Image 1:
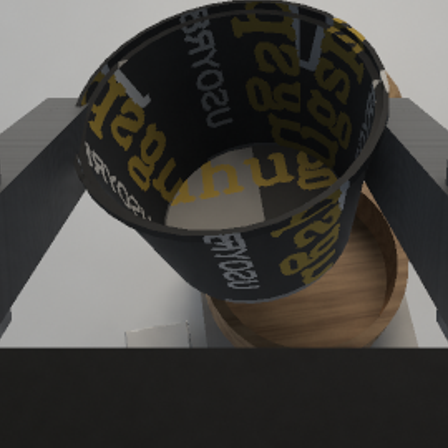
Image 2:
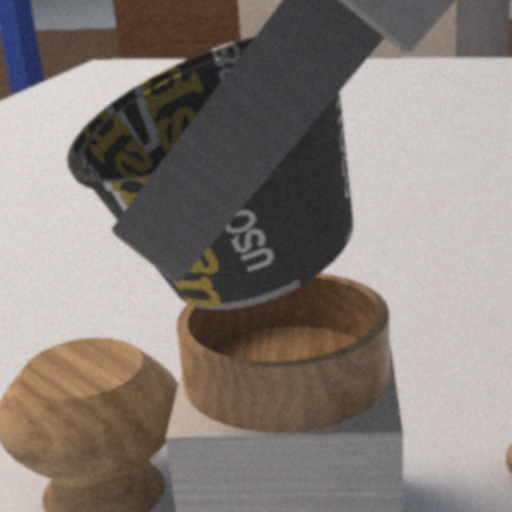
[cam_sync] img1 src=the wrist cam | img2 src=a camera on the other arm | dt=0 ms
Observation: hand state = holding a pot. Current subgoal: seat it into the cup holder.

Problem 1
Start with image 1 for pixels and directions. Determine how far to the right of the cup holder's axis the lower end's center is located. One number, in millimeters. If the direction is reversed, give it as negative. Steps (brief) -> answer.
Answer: Lower end at (256, 217), cup holder at (304, 254)
Gap along the axis ≈ 22.9 mm
Pushed straight in, it lands at (253, 250)
Its miss has a component of 50.8 px left
Scale that way ≈ 3.97 px/mm
Offset = 50.8 / 3.97 = 12.8 mm
=> -12.8

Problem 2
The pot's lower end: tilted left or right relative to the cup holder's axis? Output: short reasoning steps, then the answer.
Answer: Lower end at (256, 217)
30 mm back along its center line: (232, 128)
If it were straight, that would be at (260, 158)
The difference has a component of 33.6 px left
At about 5.18 px/mm, that's 33.6 / 5.18 = 6.5 mm
Its upper end leans asin(6.5 / 30) = 13° that way, so its lower end points right
=> right

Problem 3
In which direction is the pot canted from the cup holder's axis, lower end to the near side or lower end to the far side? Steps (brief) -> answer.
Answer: Lower end at (256, 217)
30 mm back along its center line: (232, 128)
If it were straight, that would be at (260, 158)
The difference has a component of 28.5 px to the far side
At about 4.63 px/mm, that's 28.5 / 4.63 = 6.2 mm
Its upper end leans asin(6.2 / 30) = 12° that way, so its lower end points to the near side
=> near side

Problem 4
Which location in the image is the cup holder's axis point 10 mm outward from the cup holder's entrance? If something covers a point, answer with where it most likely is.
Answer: (308, 241)

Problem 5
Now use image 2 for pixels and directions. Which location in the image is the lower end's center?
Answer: (260, 250)

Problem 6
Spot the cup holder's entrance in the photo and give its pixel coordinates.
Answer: (281, 315)

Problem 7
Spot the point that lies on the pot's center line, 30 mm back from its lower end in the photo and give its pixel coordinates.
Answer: (212, 134)

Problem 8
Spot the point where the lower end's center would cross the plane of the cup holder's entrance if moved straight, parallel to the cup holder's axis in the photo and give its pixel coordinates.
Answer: (267, 339)

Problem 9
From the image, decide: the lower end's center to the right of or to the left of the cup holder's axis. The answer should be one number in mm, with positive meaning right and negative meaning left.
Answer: -3.7

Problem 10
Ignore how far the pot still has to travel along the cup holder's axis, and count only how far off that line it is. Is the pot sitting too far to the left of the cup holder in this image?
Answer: Yes

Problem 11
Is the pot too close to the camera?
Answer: Yes.
